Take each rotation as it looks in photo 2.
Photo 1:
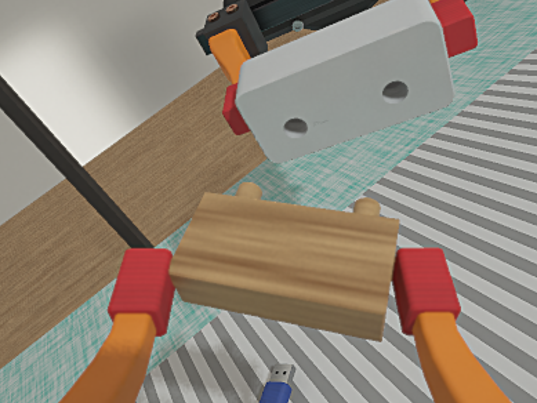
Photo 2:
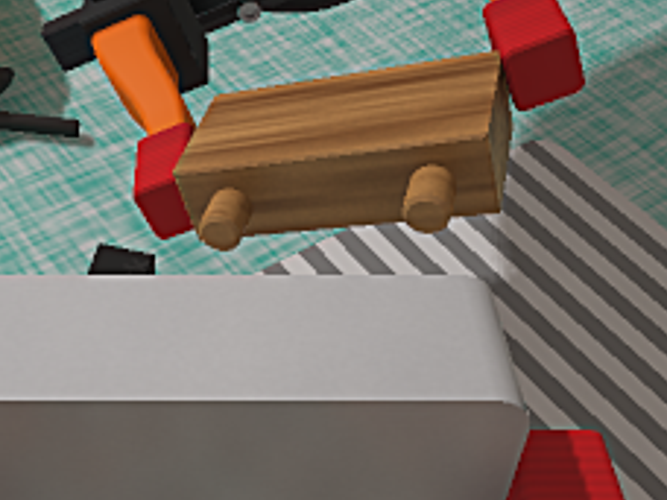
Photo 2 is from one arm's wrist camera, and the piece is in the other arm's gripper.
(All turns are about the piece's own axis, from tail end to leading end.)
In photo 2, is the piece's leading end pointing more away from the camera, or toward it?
Toward
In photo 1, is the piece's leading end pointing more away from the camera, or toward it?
Away
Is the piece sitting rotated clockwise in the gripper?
Yes
